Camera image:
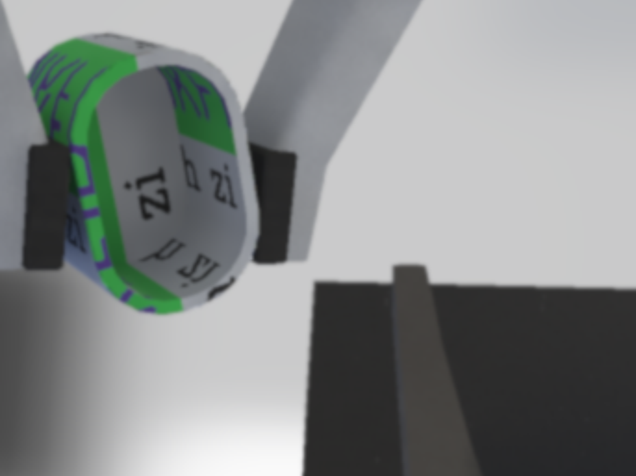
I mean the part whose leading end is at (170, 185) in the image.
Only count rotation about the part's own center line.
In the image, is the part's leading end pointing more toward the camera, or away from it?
toward

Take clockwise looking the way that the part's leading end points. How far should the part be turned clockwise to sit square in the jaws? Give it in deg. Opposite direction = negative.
-15.8

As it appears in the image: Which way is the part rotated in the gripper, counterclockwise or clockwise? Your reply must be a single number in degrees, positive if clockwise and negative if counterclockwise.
-15.8
